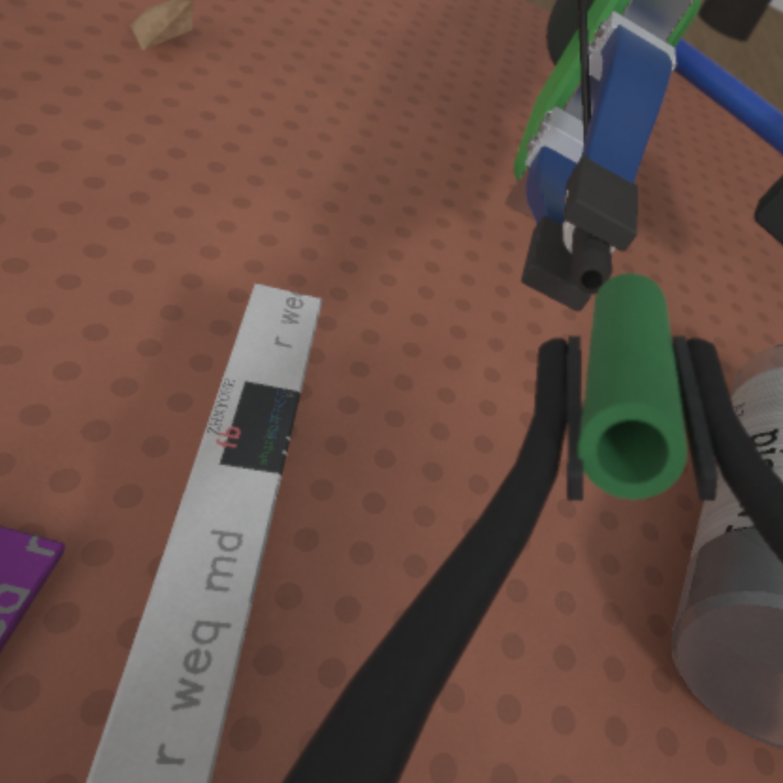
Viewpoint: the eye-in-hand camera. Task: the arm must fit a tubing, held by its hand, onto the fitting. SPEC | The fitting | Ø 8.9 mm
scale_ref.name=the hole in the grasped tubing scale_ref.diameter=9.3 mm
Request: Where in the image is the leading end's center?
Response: [630, 307]

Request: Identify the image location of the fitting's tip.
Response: [591, 279]

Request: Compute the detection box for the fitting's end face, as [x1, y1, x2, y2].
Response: [575, 264, 608, 294]

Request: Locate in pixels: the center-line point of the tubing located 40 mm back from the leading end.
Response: [631, 413]

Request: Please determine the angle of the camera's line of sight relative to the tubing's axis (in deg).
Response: 22°

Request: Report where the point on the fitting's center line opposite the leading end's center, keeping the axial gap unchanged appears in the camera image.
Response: [592, 306]

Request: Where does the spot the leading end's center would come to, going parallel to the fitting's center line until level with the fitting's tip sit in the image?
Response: [627, 280]

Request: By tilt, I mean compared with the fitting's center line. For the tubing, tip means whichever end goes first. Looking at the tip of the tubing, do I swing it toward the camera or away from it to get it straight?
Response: Toward

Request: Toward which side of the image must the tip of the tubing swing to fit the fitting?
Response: Left

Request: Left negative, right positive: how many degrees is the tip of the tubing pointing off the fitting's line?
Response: 2°

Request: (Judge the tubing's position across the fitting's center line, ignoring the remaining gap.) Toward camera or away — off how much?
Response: 0.7 mm away from the camera.

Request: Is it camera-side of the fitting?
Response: No.

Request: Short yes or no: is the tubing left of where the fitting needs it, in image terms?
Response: No

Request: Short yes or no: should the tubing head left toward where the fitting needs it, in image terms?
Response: Yes
